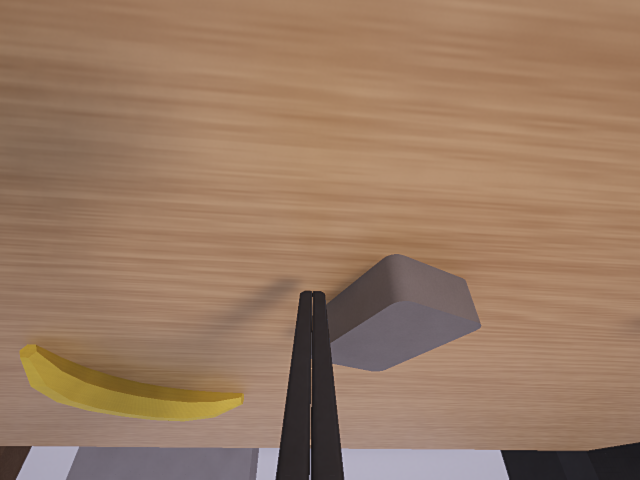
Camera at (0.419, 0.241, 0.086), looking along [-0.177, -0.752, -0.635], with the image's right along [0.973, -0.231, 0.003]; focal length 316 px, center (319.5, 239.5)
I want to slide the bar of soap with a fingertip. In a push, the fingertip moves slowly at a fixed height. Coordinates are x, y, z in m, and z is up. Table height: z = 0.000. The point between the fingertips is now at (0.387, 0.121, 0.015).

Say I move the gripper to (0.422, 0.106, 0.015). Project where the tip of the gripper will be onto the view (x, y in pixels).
(394, 301)

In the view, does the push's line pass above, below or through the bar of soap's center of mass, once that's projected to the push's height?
Above it

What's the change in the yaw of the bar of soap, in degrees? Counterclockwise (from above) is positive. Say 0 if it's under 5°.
-19
